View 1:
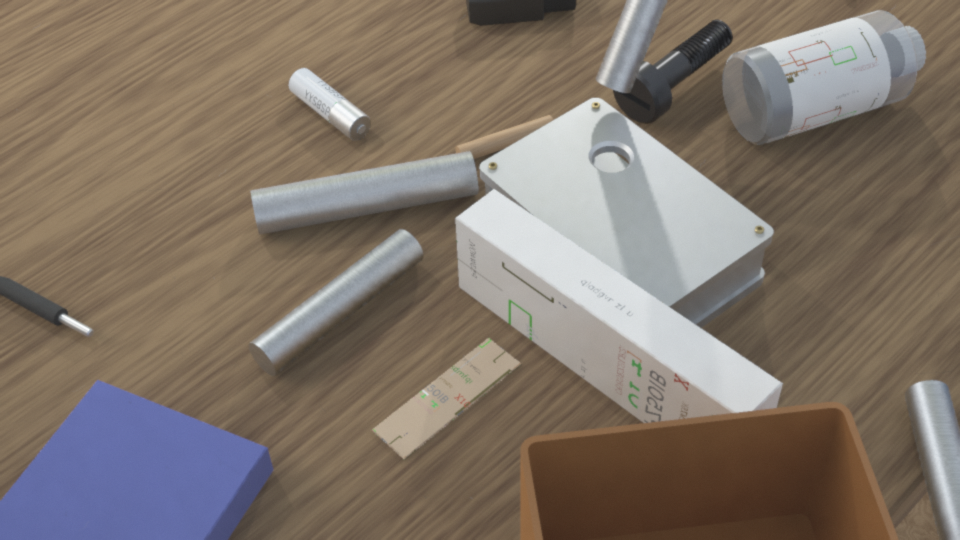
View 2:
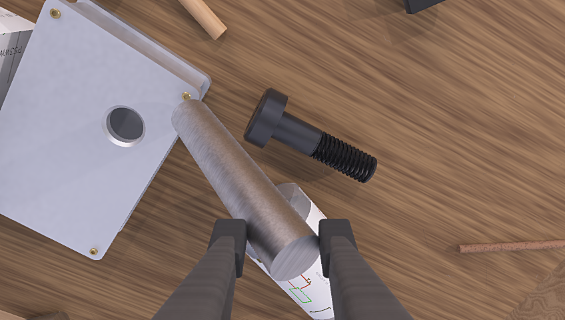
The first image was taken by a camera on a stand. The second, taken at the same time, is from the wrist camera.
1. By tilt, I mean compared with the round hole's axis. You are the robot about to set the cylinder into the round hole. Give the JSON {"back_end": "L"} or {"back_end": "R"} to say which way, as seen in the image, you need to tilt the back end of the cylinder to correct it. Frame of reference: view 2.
{"back_end": "L"}

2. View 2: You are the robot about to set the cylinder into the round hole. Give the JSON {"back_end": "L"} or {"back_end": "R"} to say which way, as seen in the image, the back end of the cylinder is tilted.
{"back_end": "R"}

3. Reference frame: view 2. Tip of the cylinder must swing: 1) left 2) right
2

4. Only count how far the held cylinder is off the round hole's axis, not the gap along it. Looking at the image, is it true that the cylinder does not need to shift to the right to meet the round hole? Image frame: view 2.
Yes

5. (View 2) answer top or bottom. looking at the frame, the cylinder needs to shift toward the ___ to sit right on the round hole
bottom

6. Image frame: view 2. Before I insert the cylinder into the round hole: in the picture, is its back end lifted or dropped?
Dropped

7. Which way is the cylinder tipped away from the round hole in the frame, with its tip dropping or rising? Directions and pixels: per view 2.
rising

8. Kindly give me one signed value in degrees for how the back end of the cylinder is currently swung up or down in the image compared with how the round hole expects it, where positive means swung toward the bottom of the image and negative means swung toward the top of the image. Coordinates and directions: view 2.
+13°
